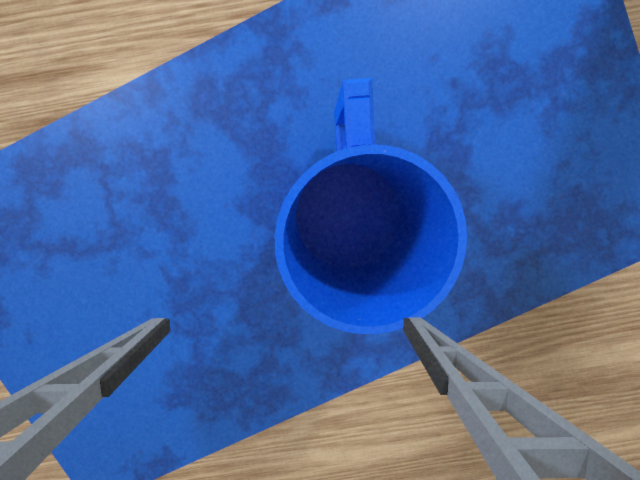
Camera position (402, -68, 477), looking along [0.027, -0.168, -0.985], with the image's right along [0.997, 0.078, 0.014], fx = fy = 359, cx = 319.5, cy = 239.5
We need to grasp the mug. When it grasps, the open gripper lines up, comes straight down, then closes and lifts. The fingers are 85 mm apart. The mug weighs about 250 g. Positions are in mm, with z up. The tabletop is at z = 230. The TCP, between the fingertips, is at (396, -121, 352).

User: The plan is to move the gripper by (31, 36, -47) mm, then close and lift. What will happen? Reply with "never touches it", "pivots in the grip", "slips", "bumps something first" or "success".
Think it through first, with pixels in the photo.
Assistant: Open fingertips: (275, 218) and (451, 218)
Their height above the table: 75 mm
Way in: clear.
The fingers overlap it by 29 mm from their tips.
Width at the pads: 76 mm
Once gripped, the pads press on it about 10° from head-on.
Weight: about 250 g
Center of mass: (354, 213), 3 mm horizontally from the middle of where it's gripped
The pads can hold that.
Answer: success
